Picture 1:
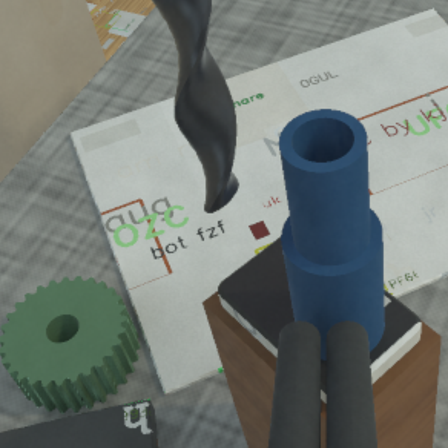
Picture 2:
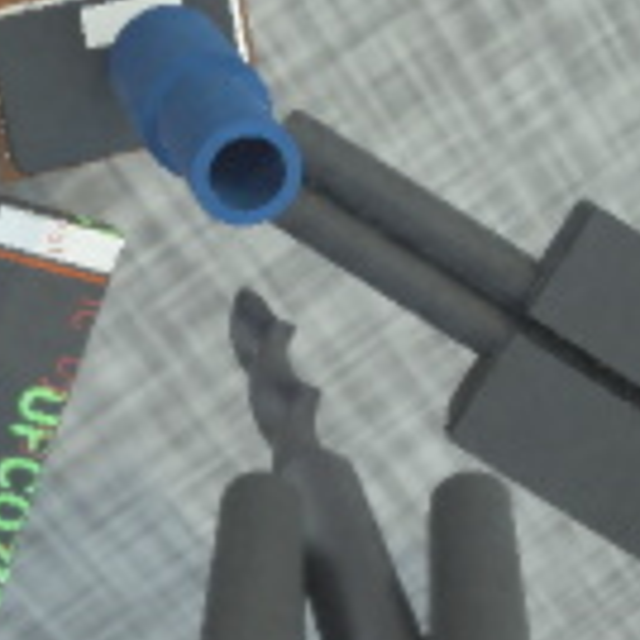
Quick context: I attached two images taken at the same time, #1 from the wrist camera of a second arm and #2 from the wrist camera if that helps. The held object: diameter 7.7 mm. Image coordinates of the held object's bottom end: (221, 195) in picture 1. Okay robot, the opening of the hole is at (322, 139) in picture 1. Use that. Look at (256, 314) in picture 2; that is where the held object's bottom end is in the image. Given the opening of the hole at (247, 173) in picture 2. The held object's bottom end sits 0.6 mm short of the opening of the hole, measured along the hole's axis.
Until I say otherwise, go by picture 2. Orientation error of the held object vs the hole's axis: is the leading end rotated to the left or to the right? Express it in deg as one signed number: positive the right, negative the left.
+7
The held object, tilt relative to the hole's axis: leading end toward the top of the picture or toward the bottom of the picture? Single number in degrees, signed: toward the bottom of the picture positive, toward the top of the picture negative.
+4
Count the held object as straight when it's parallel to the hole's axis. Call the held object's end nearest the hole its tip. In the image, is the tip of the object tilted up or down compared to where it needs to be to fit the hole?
down
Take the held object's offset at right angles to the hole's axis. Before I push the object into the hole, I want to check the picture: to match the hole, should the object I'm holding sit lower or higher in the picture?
higher
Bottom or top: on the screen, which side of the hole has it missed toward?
bottom
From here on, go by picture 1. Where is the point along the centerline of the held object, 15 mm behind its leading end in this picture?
(203, 105)
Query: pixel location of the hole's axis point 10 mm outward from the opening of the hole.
(318, 87)
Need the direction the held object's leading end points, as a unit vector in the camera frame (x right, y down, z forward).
[0.07, 0.74, 0.67]
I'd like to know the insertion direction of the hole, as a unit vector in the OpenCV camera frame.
[0.06, 0.64, 0.76]
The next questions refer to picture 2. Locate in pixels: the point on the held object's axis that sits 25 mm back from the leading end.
(285, 395)
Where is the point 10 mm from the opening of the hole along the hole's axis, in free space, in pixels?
(268, 202)
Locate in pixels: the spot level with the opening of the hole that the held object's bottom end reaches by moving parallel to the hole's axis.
(255, 312)
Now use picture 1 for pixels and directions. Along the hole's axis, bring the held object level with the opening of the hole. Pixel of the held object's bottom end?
(222, 198)
